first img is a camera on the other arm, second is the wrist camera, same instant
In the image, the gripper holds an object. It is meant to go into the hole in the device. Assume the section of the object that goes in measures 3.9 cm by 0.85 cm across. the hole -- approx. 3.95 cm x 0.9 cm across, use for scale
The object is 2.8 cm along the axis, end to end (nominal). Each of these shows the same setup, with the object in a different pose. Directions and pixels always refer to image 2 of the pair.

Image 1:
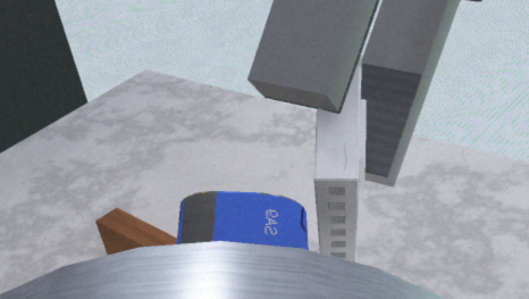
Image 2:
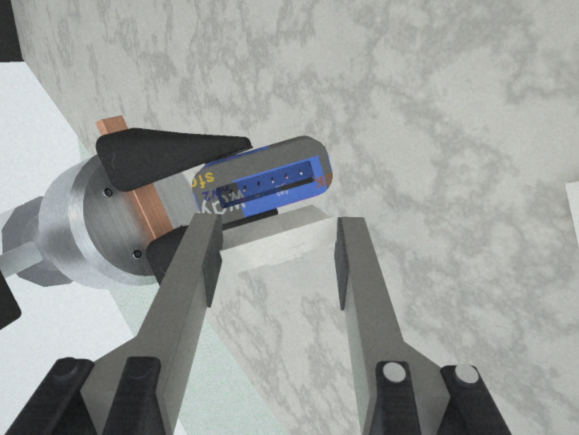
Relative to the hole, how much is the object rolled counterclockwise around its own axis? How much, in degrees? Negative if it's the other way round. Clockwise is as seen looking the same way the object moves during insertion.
-2
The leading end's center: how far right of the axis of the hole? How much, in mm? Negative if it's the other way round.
1.4
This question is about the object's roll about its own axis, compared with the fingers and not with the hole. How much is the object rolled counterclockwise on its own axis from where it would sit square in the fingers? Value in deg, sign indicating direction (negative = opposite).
16
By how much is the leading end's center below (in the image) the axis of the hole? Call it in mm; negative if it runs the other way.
17.0
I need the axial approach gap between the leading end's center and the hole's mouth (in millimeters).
2.7 mm

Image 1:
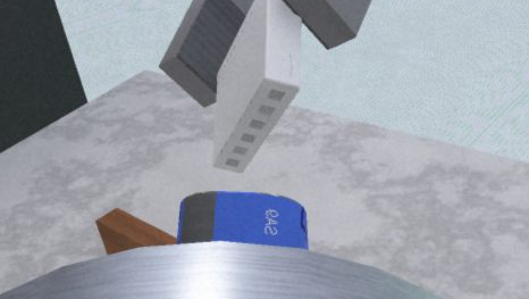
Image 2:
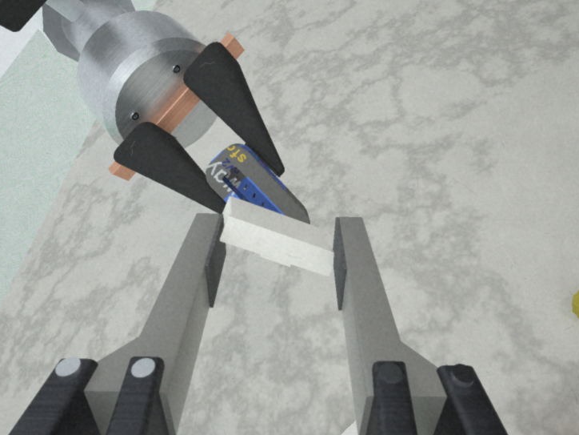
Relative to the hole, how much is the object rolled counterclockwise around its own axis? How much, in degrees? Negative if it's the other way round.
25
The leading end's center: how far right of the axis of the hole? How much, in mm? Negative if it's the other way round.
6.8
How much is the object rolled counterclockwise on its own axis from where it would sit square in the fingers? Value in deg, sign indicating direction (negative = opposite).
-22
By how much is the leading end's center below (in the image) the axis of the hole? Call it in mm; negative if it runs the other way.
1.5
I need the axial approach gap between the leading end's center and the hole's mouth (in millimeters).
28.3 mm

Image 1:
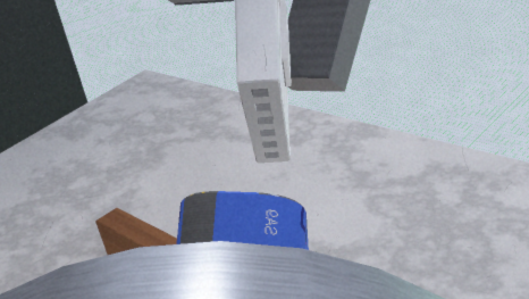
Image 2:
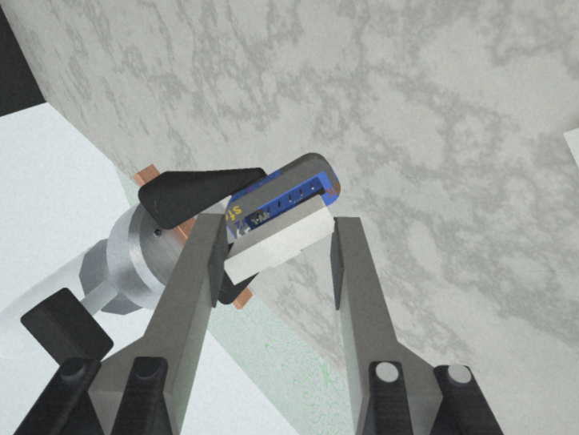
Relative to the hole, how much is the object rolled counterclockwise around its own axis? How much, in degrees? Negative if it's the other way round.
-1
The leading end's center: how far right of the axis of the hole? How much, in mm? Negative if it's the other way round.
-2.1
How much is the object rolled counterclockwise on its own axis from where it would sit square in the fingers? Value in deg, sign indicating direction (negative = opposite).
31
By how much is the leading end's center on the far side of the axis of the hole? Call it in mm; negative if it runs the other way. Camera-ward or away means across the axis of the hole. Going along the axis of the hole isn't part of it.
1.0
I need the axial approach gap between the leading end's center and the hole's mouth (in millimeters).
25.6 mm

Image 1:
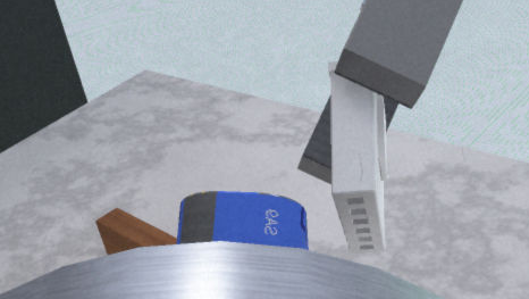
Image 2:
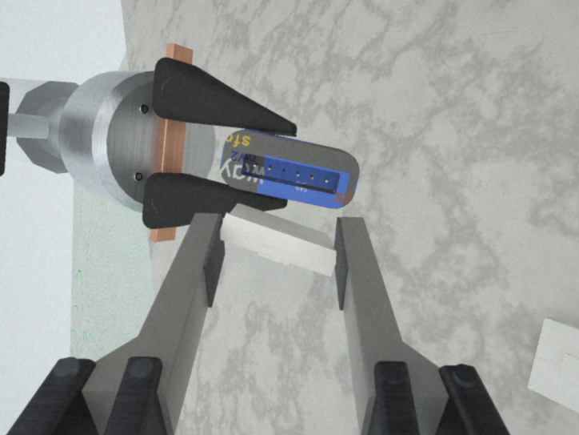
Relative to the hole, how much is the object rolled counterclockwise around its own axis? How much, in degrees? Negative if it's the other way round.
-8
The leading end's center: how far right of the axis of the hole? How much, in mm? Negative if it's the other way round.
-4.4
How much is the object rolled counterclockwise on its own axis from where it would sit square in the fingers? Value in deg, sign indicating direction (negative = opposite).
-18
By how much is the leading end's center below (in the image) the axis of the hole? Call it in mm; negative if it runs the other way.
21.5
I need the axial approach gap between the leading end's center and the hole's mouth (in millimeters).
4.2 mm
